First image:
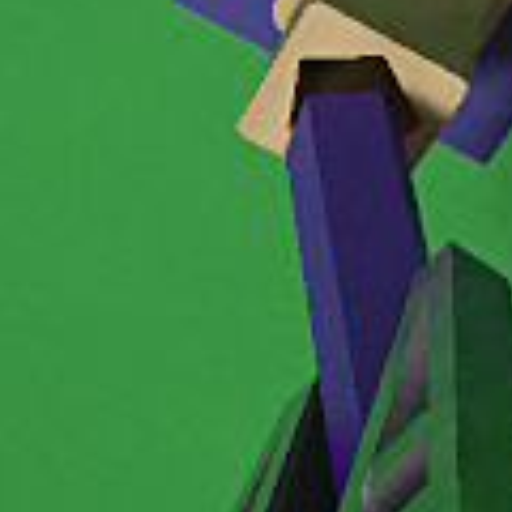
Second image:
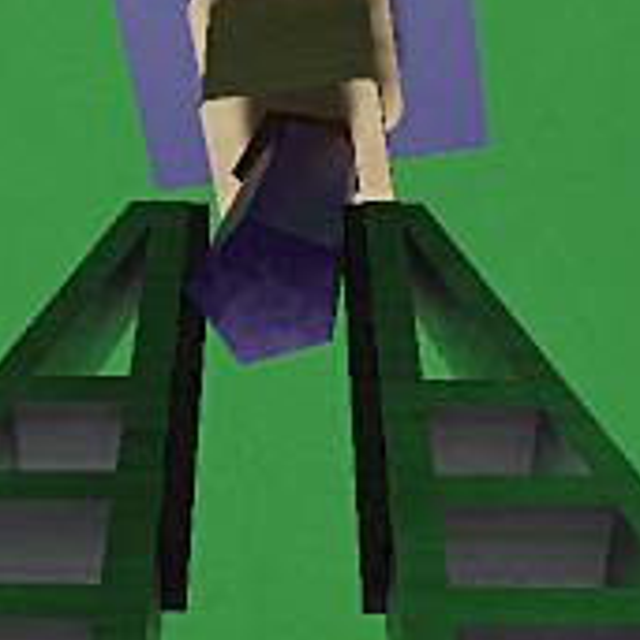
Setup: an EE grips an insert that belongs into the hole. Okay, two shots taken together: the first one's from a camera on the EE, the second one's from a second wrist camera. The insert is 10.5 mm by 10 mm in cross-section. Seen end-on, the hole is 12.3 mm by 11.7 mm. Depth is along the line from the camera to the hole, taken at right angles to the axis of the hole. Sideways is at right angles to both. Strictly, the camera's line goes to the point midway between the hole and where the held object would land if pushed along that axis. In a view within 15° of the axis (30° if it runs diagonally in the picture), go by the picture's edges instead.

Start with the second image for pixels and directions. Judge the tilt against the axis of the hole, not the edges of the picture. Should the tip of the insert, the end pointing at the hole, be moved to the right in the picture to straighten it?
No
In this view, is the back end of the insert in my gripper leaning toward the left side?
Yes
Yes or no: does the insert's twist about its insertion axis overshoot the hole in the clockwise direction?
Yes
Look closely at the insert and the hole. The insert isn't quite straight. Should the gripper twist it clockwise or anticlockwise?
anticlockwise
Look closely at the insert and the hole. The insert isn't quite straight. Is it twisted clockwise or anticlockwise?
clockwise
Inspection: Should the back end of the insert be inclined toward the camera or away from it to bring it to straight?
The back end should be inclined 19.5° away from the camera.
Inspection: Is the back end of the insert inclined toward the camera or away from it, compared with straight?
The back end is inclined 19.5° toward the camera.
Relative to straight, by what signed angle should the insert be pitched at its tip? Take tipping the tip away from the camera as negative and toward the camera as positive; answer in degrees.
+19.5°
